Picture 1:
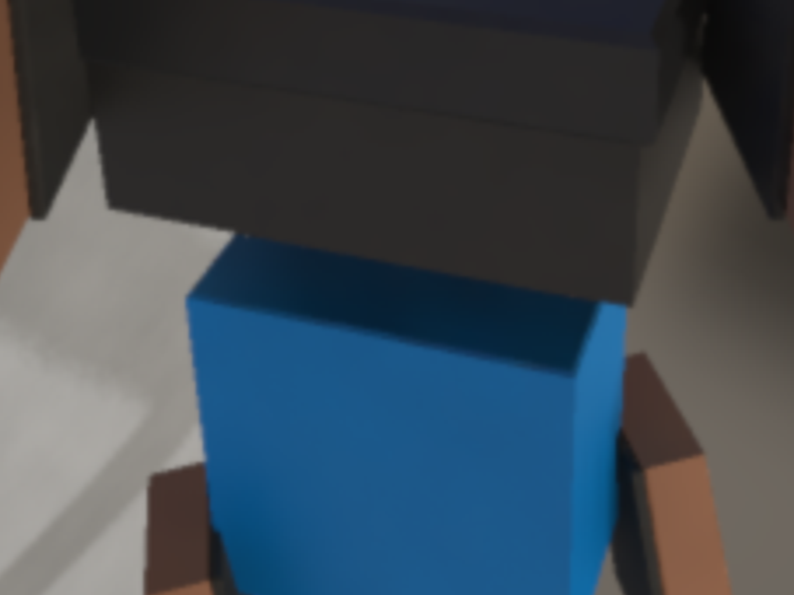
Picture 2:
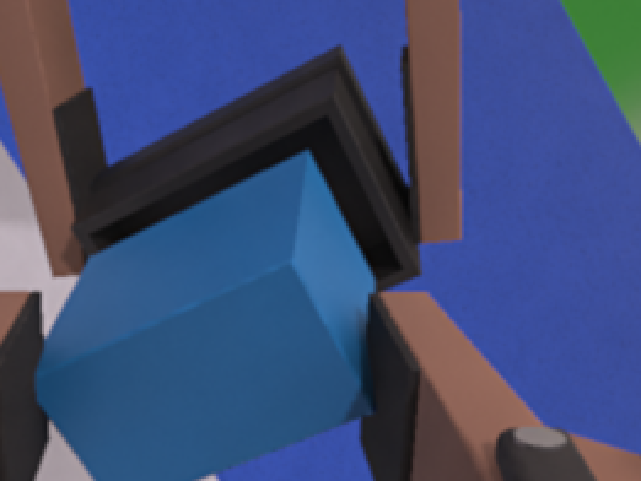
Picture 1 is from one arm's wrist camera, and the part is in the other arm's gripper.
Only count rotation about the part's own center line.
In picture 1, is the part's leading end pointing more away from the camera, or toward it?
Toward

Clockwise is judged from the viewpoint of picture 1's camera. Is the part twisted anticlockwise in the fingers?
No
